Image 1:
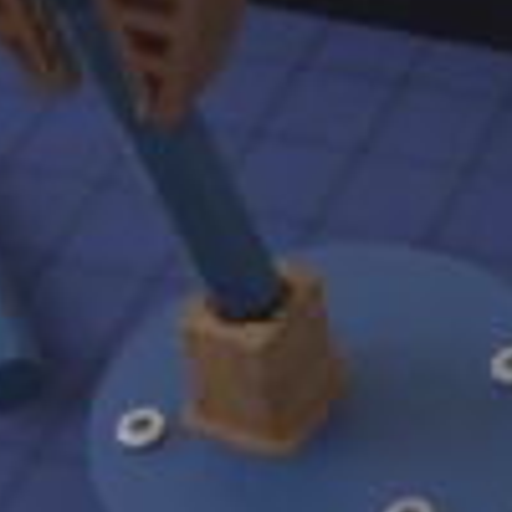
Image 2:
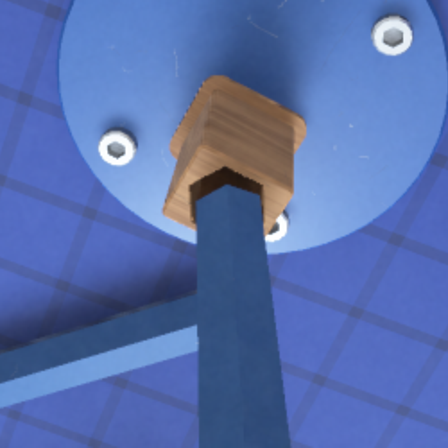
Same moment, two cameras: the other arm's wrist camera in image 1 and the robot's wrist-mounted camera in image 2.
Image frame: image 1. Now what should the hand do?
Tilt the grasped piece's rear end 11° right and 7° to the far side, pivoting on its tip. Then push it straight in.
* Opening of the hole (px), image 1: (248, 294)
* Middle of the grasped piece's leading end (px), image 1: (244, 290)
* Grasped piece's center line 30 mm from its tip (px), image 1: (164, 135)
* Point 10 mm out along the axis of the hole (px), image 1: (236, 236)
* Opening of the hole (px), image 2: (226, 203)
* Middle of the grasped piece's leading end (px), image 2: (228, 210)
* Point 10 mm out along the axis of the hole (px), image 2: (218, 252)
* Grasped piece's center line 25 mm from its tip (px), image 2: (240, 388)
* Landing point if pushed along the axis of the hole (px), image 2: (229, 205)
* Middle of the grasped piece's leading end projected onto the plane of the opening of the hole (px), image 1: (246, 297)
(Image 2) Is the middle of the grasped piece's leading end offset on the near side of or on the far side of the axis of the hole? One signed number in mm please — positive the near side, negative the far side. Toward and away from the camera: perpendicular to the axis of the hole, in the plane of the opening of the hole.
-0.2
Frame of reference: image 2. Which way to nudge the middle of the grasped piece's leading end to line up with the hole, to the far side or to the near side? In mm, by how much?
Near side, 0.2 mm
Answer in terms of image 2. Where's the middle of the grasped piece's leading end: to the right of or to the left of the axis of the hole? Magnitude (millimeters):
Right, 0.4 mm
